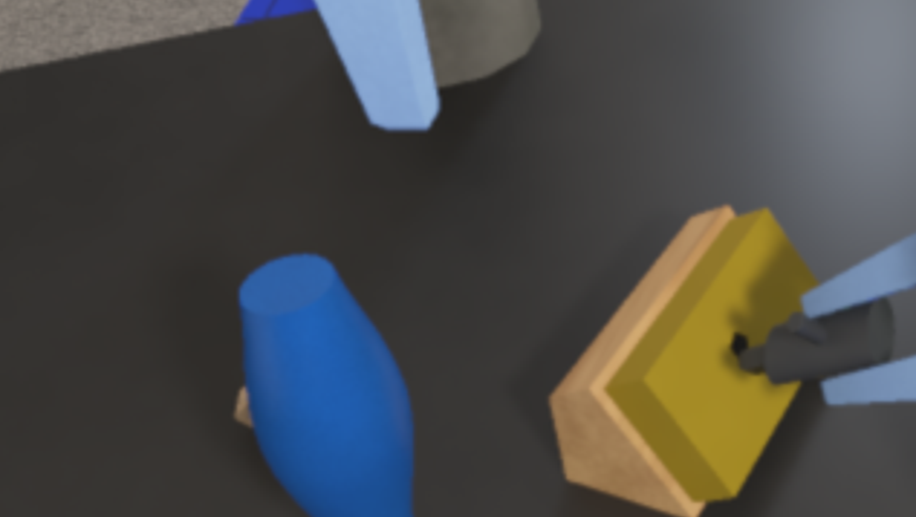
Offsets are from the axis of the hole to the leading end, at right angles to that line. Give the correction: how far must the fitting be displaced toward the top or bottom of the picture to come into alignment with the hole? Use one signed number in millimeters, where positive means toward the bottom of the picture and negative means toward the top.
-4 mm
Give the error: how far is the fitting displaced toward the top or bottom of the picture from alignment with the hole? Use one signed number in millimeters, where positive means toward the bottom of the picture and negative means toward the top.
+4 mm
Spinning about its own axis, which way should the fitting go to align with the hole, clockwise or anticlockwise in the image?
It should go clockwise.
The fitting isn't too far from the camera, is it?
No, it isn't.
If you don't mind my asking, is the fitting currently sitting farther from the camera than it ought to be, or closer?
closer
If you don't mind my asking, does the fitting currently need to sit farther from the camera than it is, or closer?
farther
